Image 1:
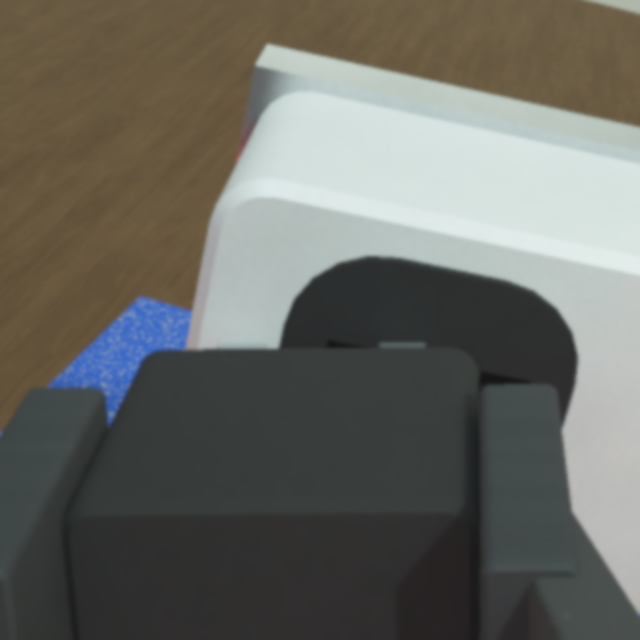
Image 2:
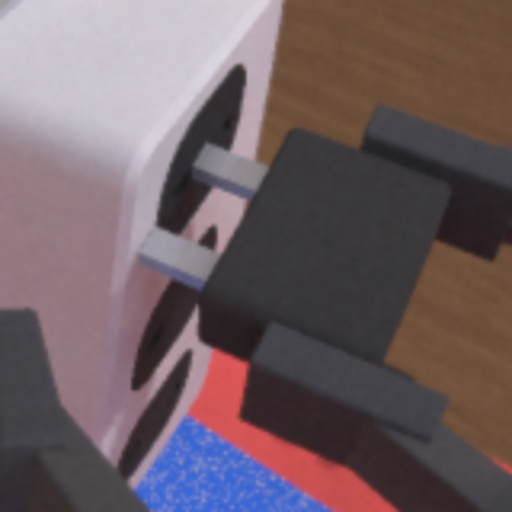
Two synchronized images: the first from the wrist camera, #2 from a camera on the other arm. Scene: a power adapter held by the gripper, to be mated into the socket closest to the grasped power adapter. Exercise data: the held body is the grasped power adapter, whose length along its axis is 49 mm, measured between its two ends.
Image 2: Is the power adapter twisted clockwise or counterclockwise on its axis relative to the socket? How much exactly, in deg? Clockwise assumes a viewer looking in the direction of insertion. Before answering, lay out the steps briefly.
Across its leading end, its midline runs from (137, 257) to (203, 148)
Matched to the socket, that would run from (137, 246) to (202, 159)
So it's rolled about 13° counterclockwise
Final answer: Counterclockwise, 13°
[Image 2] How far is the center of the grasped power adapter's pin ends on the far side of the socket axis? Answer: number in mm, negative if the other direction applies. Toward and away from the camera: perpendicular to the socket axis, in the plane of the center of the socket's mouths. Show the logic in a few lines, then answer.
Image 2: leading end at (172, 201), socket at (202, 158)
Image 1: leading end at (324, 354), socket at (425, 375)
Let g be the gap along the axis, d the offset away from image 2's camera, and s the offset downward in image 2
s ≈ 9.8 mm
In image 2 it looks -2.5 mm out along the axis: 0.97 g + 0.25 d - 0.01 s = -2.5
In image 1 it looks -14.4 mm across the axis (right is positive): 0.61 d - 0.79 s = -14.4
Solving: g = 0.3 mm, d = -10.9 mm
Final answer: -10.9
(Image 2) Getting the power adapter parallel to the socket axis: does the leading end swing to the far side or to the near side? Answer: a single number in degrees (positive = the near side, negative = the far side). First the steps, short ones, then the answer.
If it were straight, the power adapter would be seen about 75° from end-on
It's seen about 75° from end-on
Its tail end leans 75 - 75 = 0°
Final answer: 0
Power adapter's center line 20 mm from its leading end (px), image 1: (307, 433)
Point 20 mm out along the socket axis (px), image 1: (420, 456)
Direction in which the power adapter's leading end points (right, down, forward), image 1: [-0.03, -0.28, 0.96]
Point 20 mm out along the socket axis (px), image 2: (293, 194)
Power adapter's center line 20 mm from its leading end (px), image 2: (267, 239)
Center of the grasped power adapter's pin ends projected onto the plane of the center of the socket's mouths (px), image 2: (171, 200)
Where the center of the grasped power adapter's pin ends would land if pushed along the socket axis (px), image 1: (324, 353)
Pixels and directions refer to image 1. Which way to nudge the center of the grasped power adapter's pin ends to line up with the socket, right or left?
Right
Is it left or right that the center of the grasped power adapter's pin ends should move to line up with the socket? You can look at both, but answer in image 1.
Right
